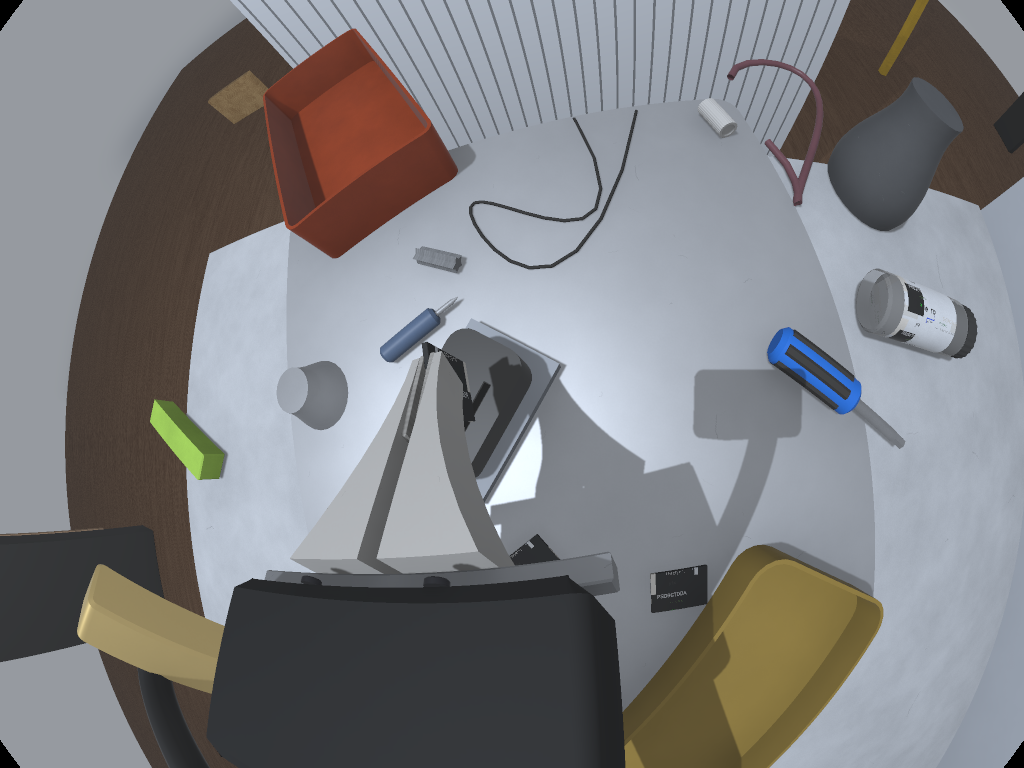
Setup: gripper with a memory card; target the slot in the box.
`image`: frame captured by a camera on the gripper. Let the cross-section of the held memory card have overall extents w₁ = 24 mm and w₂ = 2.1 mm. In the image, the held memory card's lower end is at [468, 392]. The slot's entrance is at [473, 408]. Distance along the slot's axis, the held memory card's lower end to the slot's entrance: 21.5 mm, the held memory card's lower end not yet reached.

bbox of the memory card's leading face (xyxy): [460, 363, 475, 422]
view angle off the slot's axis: 18°
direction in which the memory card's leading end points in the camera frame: [0.29, 0.17, 0.94]
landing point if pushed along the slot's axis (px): [483, 397]
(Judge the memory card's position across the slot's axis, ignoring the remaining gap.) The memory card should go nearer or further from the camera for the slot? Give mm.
Further, 3 mm.
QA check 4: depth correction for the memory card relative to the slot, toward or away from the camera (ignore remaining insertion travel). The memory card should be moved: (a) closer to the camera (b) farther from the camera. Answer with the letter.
b
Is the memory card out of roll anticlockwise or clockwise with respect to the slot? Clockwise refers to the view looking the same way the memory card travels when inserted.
anticlockwise
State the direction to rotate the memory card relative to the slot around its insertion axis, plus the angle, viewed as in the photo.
clockwise, 42°
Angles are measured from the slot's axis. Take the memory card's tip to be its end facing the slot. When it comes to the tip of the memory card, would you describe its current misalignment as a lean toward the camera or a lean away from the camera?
Toward
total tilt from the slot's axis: 6°
